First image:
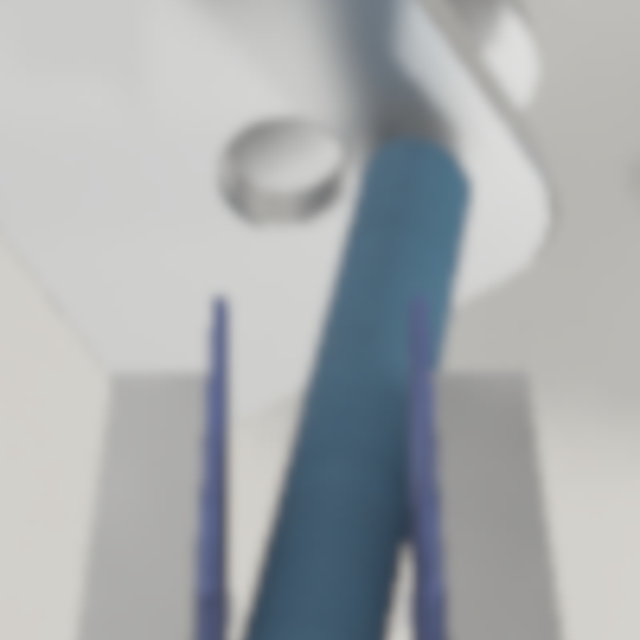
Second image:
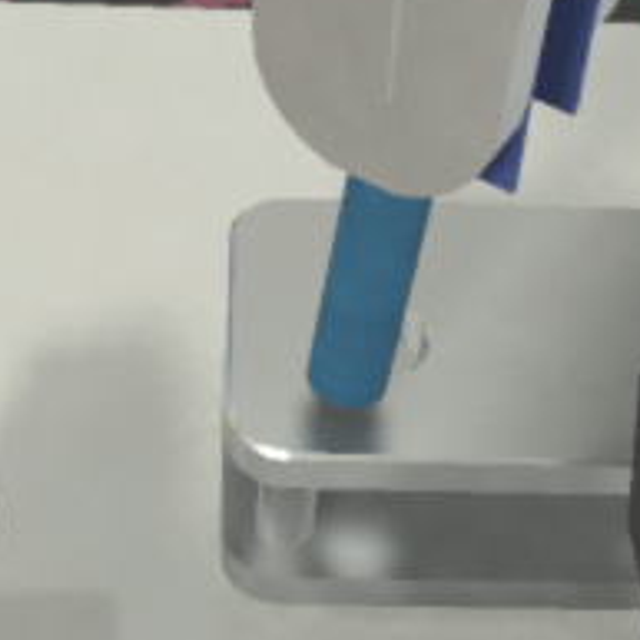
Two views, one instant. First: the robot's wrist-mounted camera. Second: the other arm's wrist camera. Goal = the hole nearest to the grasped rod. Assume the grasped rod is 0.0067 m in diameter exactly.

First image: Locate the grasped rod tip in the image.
[415, 189]
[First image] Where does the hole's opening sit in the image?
[283, 174]
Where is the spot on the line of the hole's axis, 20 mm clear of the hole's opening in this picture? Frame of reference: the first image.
[279, 383]
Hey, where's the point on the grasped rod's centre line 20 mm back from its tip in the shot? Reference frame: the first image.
[369, 394]
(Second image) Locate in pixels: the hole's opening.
[385, 337]
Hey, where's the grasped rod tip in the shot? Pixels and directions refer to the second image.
[346, 379]
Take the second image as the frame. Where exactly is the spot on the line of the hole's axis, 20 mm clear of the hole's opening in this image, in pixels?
[408, 163]
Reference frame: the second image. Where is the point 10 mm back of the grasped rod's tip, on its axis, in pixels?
[367, 285]
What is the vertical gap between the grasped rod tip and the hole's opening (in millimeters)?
2.4
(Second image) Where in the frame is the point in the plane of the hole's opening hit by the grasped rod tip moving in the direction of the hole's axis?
[344, 398]
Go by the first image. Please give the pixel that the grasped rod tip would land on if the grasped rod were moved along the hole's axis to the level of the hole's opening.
[414, 166]
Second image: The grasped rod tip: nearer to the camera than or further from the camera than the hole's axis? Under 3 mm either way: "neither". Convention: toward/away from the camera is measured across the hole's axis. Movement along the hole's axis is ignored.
nearer
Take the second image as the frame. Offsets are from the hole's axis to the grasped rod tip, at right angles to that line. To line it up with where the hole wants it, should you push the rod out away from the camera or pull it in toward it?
Push out
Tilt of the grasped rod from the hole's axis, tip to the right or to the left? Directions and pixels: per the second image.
left
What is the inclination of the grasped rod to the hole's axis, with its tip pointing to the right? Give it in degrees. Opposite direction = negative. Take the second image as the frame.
-4
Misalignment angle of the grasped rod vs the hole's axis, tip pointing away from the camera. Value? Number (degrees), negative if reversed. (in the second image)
-7
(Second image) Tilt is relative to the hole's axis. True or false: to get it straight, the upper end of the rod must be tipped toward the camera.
True
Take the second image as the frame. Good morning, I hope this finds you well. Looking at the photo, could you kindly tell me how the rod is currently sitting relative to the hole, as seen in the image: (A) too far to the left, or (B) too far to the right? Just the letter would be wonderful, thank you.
A
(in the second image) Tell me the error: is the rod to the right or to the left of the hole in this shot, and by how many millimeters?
To the left, 2.7 millimeters
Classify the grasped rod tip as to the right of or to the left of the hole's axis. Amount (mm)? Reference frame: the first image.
7.6 mm right
